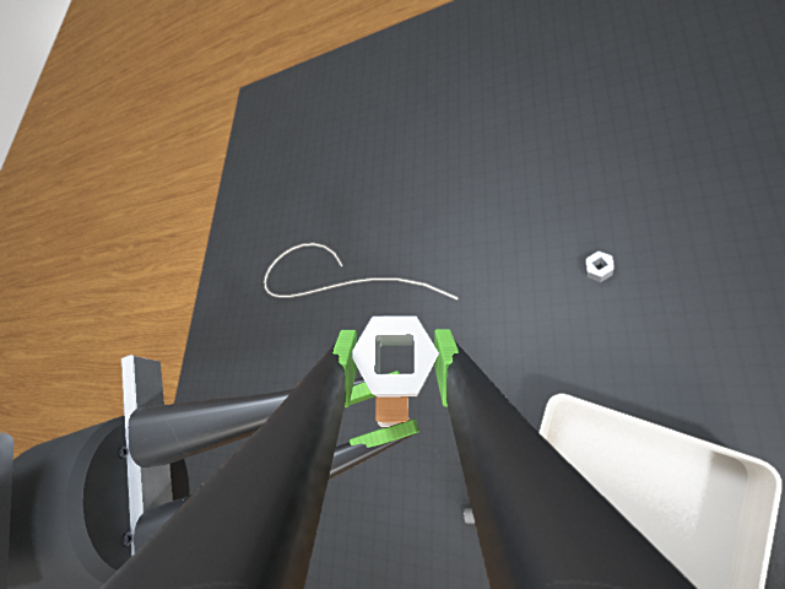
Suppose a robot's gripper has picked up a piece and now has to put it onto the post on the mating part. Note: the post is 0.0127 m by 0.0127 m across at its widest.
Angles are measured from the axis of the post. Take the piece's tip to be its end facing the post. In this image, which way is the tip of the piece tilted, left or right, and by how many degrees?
Right, 3 degrees

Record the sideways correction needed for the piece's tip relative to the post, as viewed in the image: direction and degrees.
Left, 3°

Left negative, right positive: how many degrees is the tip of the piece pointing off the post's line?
3°

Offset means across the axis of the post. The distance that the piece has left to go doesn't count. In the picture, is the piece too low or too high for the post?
It's too high in the picture.

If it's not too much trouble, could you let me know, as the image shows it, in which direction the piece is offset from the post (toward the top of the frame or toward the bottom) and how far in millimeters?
Toward the top of the frame, 14.9 mm

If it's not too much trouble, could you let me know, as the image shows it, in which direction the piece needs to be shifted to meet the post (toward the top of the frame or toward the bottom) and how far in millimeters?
Toward the bottom of the frame, 14.9 mm

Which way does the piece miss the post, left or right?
right

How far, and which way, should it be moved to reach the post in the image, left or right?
2.1 mm left

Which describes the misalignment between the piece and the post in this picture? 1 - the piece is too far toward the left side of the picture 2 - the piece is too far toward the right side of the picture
2
